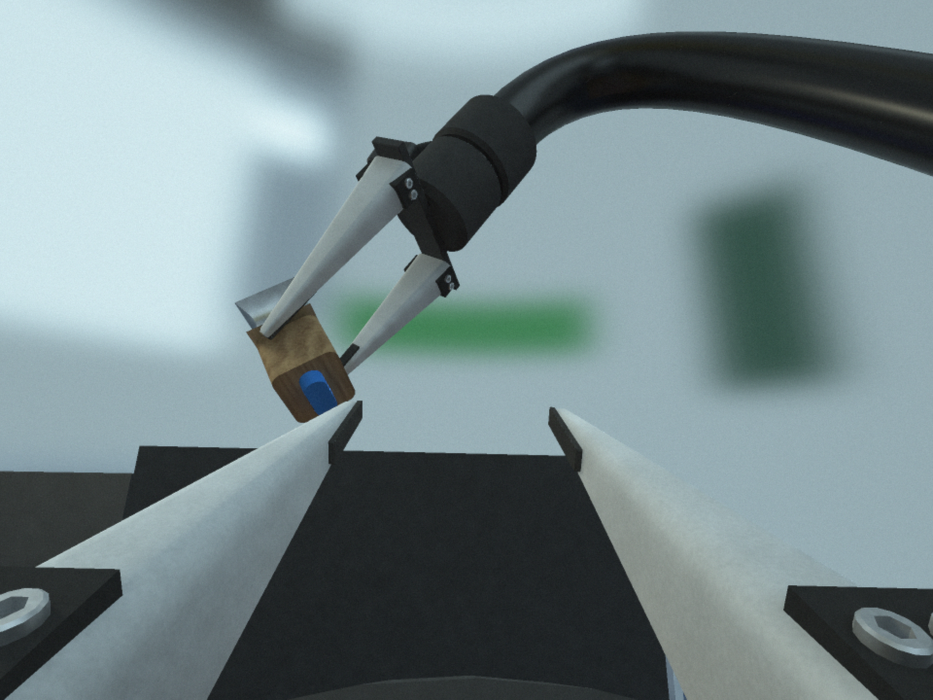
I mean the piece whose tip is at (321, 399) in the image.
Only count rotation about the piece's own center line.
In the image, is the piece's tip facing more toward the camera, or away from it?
toward
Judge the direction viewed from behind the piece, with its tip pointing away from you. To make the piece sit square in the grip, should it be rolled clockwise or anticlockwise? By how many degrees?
clockwise, 10°
